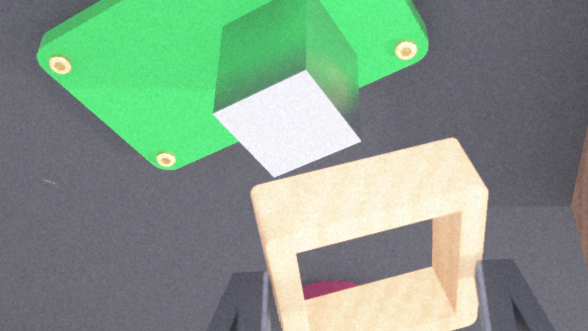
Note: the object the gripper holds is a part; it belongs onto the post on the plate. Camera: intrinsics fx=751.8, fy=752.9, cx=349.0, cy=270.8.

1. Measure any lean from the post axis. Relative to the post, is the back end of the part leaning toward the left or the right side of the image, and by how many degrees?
Toward the right side, 14 degrees
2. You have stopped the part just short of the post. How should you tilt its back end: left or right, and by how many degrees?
Left, 14°
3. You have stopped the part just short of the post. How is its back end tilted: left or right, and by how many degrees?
Right, 14°
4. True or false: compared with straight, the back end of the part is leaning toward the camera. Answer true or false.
true
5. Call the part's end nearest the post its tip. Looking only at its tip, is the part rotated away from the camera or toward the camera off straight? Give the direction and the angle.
Away from the camera, 8°
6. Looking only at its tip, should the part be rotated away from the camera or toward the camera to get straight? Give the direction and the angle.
Toward the camera, 8°
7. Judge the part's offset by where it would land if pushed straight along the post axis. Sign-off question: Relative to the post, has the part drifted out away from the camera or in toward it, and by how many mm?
In toward the camera, 22 mm
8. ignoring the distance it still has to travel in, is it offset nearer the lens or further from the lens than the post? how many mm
nearer the lens, 22 mm
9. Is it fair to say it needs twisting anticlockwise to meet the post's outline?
Yes
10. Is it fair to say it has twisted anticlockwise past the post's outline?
No
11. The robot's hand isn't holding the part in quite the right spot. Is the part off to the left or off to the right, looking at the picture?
It's off to the right.
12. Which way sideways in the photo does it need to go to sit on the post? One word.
left
